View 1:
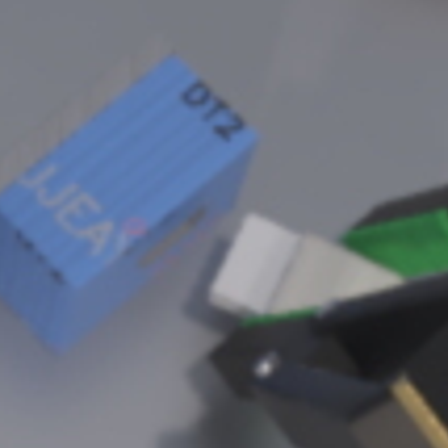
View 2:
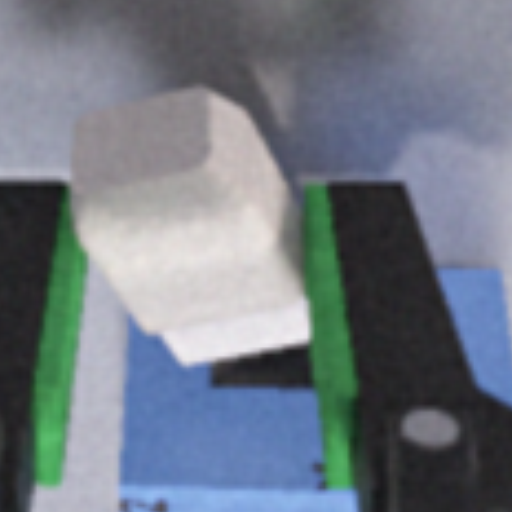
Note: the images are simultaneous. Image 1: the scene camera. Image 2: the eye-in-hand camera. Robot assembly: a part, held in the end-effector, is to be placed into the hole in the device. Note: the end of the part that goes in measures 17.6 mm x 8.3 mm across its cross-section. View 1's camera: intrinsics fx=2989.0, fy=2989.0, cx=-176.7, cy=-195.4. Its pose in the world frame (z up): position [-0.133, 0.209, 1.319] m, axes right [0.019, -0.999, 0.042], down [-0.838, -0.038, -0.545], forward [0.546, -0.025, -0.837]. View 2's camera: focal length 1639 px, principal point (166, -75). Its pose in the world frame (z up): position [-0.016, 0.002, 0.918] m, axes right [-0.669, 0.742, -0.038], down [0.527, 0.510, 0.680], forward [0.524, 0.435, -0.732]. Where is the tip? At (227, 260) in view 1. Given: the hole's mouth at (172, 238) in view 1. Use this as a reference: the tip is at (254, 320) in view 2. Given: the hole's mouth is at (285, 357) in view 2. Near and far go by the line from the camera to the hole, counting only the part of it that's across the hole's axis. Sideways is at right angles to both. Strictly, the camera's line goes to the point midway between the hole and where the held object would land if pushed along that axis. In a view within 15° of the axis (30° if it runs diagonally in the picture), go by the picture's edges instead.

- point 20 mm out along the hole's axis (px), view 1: (249, 314)
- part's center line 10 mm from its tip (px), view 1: (276, 283)
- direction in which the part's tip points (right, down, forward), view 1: [-0.88, -0.40, 0.25]
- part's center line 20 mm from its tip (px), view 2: (194, 226)
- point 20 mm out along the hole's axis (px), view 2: (292, 259)
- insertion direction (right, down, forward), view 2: [0.01, 0.73, 0.68]
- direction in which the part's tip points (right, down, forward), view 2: [0.36, 0.67, 0.65]
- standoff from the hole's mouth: 10.1 mm
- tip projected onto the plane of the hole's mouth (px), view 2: (252, 367)
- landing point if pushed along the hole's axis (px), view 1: (189, 222)

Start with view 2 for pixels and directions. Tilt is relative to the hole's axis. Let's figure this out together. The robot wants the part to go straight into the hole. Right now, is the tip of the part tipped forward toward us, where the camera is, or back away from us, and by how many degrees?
Back away from us, 3.1 degrees.

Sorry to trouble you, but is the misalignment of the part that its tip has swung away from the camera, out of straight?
Yes

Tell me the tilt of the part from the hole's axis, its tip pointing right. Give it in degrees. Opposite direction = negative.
+20.4

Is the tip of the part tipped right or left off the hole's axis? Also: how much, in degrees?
20.4° right

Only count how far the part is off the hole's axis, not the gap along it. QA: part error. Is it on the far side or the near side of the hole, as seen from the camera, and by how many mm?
Near side, 1.8 mm

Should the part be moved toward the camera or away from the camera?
away from the camera

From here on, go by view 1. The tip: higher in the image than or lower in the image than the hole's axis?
higher

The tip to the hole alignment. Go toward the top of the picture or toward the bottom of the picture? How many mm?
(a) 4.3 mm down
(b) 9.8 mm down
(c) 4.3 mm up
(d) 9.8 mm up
a
